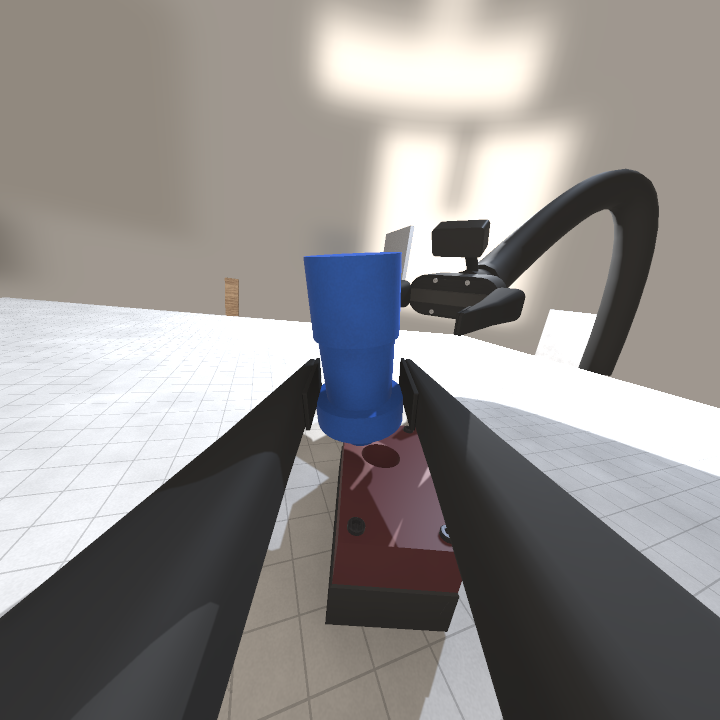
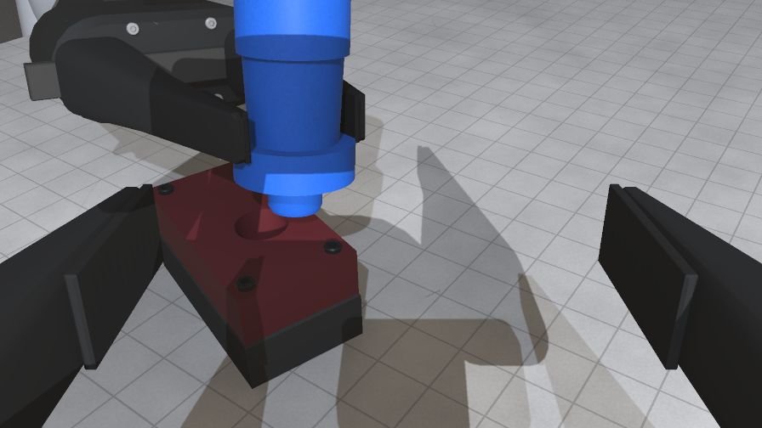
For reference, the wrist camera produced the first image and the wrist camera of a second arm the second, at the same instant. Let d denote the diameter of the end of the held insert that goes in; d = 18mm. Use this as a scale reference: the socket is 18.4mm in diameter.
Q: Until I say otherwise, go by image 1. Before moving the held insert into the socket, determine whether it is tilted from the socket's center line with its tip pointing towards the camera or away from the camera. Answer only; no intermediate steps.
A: Away
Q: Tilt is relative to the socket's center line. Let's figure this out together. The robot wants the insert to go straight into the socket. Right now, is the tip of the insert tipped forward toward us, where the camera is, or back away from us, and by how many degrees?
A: Back away from us, 10 degrees.
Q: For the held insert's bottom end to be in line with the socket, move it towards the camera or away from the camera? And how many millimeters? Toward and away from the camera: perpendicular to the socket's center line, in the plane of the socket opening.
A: Towards, 5.0 mm
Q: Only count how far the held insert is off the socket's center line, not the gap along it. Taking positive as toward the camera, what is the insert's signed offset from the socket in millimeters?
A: -5.0 mm
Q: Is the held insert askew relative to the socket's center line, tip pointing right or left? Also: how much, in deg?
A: Right, 8°
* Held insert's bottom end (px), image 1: (361, 434)
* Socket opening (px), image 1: (380, 455)
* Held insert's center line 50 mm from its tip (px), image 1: (356, 336)
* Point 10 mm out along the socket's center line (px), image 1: (384, 436)
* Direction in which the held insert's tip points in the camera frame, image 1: [0.04, 0.90, 0.43]
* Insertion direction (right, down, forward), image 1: [-0.13, 0.95, 0.29]
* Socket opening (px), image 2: (261, 224)
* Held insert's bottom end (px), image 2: (295, 208)
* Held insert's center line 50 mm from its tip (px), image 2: (293, 56)
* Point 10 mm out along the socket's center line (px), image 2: (257, 199)
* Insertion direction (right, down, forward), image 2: [0.02, 0.83, 0.56]
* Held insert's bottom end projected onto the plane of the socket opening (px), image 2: (296, 222)
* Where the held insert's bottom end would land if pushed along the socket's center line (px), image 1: (359, 445)
